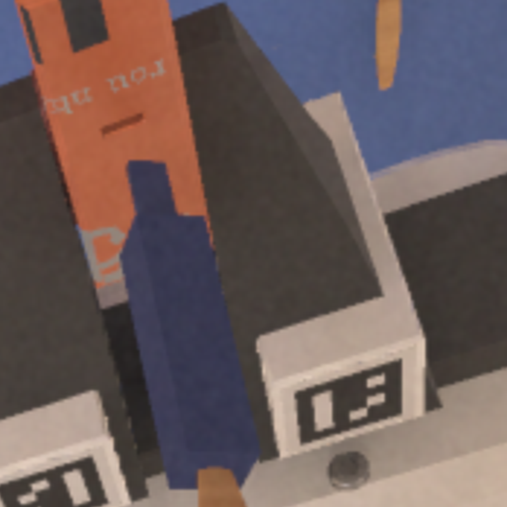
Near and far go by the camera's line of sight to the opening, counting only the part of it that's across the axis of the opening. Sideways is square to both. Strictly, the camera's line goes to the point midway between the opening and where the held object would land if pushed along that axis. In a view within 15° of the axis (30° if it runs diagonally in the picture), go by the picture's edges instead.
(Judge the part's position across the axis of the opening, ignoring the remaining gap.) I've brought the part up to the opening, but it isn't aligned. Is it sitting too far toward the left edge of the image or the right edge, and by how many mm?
The right edge, 1.0 mm
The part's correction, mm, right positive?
-1.0 mm
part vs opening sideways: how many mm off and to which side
1.0 mm, right
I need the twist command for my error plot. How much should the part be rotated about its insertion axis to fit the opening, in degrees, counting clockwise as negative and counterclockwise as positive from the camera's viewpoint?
26.5°
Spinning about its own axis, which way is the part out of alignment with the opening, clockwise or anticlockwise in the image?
It's out clockwise.
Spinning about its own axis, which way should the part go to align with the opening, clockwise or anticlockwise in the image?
It should go anticlockwise.
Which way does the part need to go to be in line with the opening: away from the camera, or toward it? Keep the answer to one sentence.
It needs to go toward the camera.
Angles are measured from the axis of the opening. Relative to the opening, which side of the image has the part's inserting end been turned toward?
Right
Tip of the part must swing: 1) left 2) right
1
